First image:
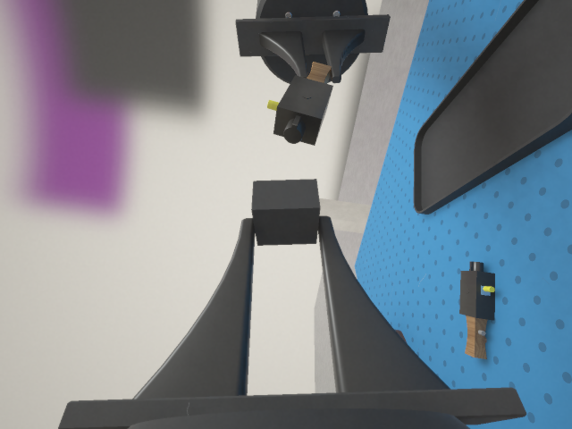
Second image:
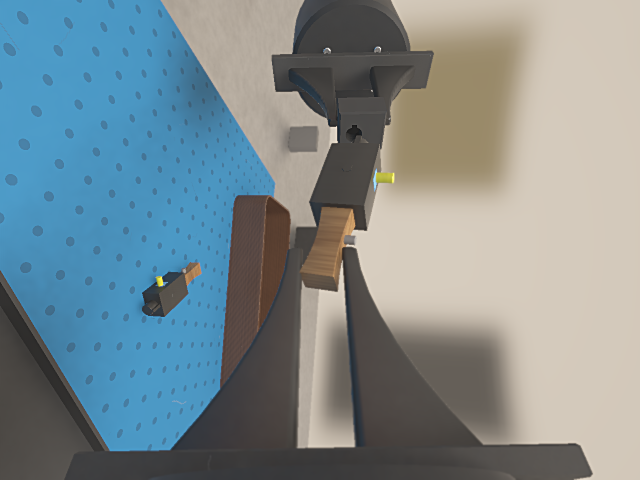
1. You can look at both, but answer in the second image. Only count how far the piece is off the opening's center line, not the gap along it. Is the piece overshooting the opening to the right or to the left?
right
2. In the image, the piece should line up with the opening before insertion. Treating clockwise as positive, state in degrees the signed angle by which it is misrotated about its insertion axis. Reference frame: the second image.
-10°
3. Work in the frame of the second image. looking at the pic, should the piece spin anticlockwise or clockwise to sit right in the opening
clockwise
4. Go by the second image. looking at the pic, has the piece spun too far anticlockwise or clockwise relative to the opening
anticlockwise
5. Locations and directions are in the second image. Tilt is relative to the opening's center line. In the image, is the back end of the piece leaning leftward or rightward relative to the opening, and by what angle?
Leftward, 16°
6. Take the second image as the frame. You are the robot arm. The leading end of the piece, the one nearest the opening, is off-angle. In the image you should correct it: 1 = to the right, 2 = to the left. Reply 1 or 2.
2
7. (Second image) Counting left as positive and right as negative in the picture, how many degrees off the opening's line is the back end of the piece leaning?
16°
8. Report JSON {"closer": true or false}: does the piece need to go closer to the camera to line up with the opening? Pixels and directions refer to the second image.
{"closer": false}
